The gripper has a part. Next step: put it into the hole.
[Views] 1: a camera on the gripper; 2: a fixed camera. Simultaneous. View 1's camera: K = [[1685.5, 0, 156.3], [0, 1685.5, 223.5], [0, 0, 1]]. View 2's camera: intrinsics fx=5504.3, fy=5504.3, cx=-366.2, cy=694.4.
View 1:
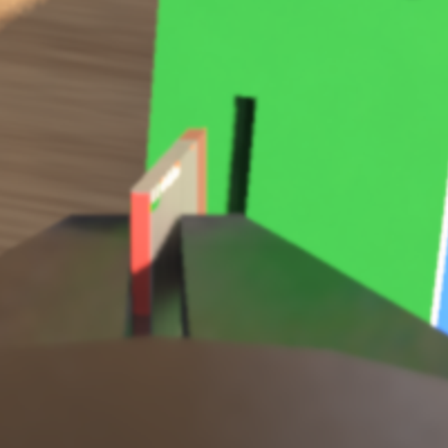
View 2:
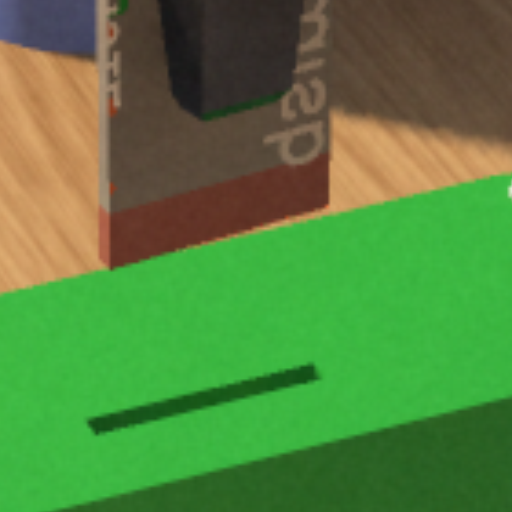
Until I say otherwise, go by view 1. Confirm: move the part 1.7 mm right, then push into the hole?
No. Twist the part 4° clockwise, as seen from its rear end. Then make that move, and push it straight in.
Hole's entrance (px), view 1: (236, 192)
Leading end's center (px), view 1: (196, 231)
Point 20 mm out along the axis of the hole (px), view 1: (211, 231)
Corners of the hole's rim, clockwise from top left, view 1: (233, 94), (257, 97), (239, 287), (217, 284)
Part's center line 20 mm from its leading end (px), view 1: (164, 278)
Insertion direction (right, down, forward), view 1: [0.19, -0.24, 0.95]
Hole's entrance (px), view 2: (205, 398)
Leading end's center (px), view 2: (214, 234)
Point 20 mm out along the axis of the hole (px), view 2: (206, 228)
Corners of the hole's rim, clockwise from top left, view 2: (84, 419), (313, 363), (326, 378), (96, 435)
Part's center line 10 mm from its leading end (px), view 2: (215, 146)
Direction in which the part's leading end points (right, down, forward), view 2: [0.06, 0.80, 0.60]
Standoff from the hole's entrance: 20.1 mm
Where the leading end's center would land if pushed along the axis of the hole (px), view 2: (213, 407)
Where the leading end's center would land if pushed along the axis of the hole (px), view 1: (223, 192)
